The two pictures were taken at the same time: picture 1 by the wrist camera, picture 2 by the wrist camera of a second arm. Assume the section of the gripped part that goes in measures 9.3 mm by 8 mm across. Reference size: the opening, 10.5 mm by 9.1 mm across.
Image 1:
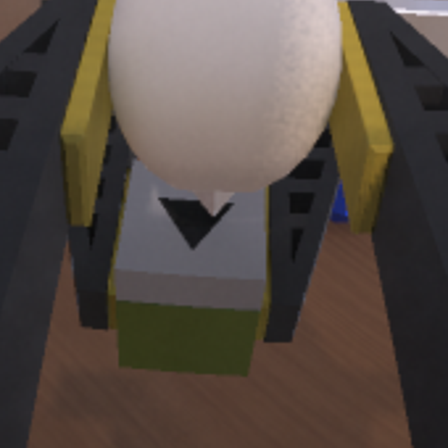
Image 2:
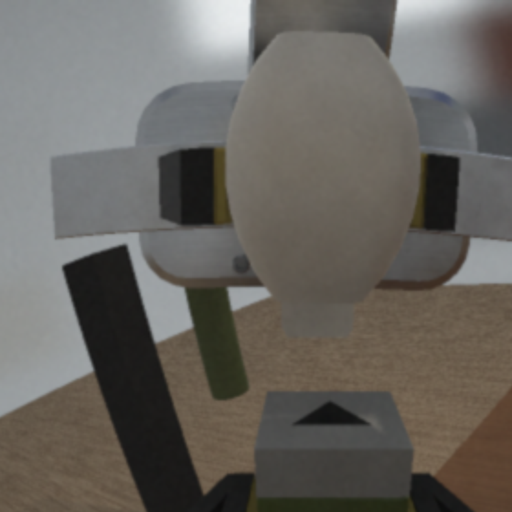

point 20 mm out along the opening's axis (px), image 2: (333,264)
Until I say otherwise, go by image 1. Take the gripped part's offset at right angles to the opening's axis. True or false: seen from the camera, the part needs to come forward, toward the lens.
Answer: False
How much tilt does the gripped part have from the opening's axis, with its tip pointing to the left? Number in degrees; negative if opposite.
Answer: -1
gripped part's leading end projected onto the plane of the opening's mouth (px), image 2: (316,403)
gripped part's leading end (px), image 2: (316,332)
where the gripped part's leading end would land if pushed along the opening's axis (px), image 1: (208,246)
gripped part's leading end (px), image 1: (213,190)
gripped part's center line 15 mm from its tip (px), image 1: (220,87)
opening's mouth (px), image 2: (331,416)
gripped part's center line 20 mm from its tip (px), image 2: (319,183)
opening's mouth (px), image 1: (194,216)
